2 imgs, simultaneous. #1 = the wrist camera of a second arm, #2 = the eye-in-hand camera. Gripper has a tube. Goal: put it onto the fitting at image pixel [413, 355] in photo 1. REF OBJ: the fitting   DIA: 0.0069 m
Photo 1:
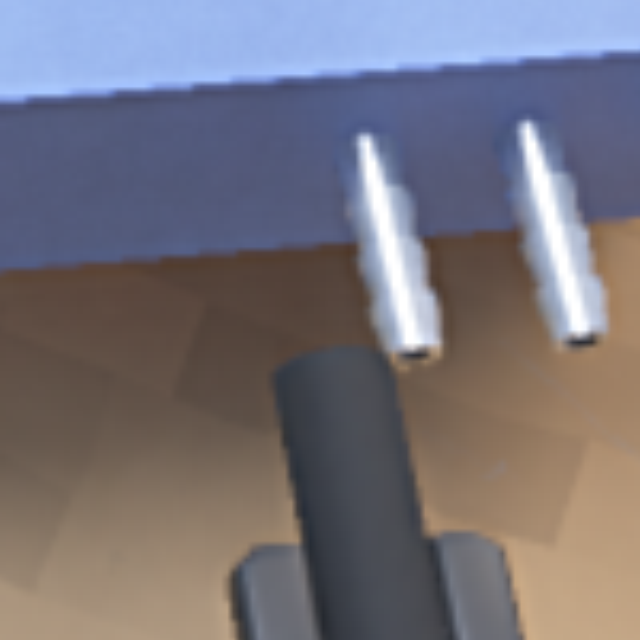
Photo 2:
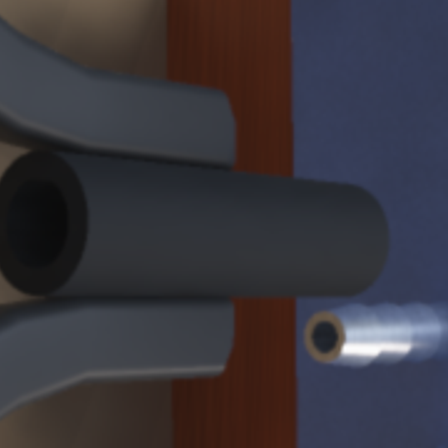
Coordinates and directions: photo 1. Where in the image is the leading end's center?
x=330, y=367
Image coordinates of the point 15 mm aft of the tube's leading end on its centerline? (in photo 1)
x=358, y=515
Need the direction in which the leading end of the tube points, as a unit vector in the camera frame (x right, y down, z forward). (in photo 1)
[-0.08, -0.89, 0.45]
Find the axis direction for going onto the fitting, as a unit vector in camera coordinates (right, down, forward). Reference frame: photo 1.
[-0.10, -0.87, 0.48]
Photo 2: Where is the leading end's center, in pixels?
x=345, y=240
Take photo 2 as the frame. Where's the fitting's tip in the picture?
x=324, y=337
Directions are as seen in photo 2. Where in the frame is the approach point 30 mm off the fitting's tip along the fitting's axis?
x=117, y=348
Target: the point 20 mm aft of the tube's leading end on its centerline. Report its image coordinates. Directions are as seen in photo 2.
x=207, y=232
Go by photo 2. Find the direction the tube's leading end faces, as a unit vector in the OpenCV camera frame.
[0.52, 0.01, 0.85]
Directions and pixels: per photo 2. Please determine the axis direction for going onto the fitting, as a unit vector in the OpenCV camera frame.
[0.49, -0.01, 0.87]
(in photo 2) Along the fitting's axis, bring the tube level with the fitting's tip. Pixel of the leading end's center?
x=359, y=241
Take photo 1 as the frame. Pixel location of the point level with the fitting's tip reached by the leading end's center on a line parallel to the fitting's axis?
x=325, y=344
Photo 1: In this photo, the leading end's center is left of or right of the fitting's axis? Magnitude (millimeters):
8.1 mm left
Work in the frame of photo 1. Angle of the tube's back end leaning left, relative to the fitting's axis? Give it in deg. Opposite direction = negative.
1
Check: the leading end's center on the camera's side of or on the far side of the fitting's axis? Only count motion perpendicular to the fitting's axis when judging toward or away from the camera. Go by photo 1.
camera's side
